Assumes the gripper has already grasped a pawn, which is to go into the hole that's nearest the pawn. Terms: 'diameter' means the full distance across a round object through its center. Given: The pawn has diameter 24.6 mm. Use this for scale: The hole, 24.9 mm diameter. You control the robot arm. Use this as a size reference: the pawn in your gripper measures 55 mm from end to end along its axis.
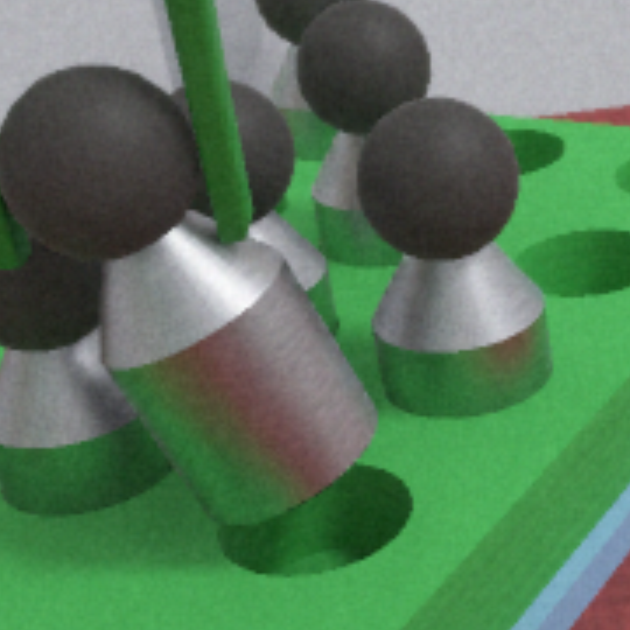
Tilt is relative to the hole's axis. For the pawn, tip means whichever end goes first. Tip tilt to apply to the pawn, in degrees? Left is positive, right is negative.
+18.3°

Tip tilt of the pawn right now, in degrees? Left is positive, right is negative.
-18.3°

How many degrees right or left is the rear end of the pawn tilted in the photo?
18.3° left.

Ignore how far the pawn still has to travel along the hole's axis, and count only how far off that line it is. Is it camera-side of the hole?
No.

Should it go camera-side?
Yes.

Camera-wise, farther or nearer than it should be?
Farther

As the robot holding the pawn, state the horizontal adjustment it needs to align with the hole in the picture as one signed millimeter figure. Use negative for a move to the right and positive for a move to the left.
-1.3 mm

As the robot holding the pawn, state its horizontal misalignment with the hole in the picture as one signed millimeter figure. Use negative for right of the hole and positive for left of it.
+1.3 mm
